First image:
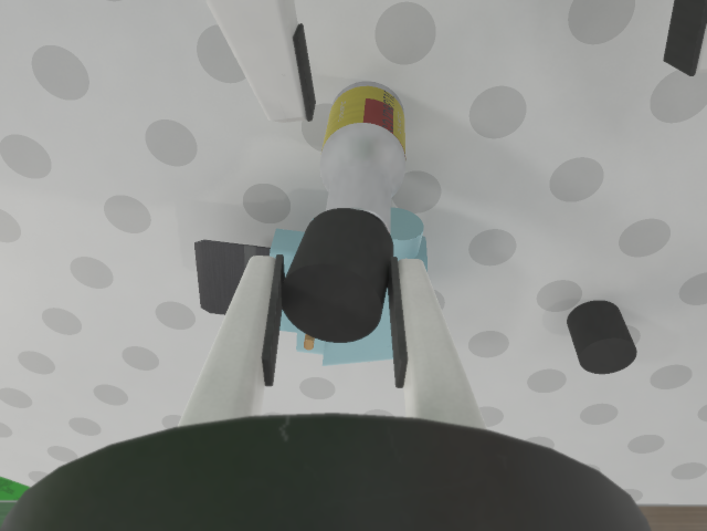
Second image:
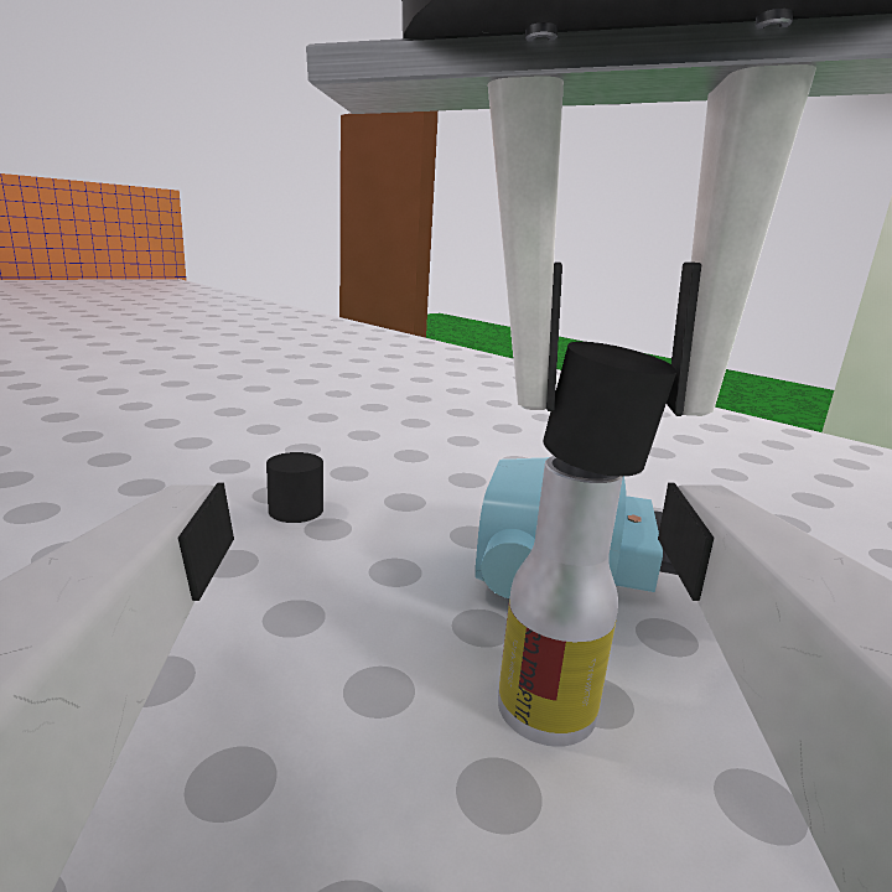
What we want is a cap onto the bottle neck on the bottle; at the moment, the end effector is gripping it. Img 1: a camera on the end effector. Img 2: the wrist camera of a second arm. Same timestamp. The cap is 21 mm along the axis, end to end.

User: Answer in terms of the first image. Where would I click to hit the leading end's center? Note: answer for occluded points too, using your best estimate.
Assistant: (348, 246)

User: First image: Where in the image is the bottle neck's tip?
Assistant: (356, 236)

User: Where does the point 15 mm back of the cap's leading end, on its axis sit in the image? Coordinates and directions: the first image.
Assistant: (336, 286)

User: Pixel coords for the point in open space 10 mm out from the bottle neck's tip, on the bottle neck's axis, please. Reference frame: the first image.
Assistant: (353, 263)

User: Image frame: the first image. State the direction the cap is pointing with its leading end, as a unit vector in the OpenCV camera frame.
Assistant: [0.17, -0.60, 0.78]

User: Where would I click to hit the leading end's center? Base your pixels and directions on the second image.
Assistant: (592, 453)

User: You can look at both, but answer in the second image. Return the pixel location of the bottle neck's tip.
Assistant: (583, 466)

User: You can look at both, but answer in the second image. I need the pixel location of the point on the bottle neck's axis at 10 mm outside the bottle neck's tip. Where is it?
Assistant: (590, 422)

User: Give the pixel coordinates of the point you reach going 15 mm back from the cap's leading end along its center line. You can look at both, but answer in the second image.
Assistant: (612, 387)

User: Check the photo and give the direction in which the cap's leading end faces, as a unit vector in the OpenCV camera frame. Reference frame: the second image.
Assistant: [-0.17, 0.91, 0.39]

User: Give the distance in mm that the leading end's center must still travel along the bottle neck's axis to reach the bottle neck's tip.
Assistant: 2.9 mm

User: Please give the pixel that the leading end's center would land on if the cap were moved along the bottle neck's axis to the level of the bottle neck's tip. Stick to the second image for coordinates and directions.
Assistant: (590, 465)

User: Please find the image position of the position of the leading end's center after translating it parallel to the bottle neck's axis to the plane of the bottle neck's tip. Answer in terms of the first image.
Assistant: (349, 239)

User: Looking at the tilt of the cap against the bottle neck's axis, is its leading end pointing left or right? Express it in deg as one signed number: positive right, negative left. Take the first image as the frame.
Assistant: 7

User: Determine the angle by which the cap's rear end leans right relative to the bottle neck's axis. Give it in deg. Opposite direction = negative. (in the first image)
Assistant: -7

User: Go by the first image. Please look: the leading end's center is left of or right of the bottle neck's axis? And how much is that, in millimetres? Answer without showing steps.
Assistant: 1.5 mm left

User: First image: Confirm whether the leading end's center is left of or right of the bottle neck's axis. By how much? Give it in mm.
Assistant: 1.5 mm left

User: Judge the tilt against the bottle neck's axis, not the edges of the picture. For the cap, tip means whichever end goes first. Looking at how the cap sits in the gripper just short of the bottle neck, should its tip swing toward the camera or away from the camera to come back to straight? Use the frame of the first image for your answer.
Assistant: Its tip should swing 2° toward the camera.

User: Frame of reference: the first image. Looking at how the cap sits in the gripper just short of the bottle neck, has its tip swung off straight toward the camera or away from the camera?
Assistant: Its tip has swung 2° away from the camera.
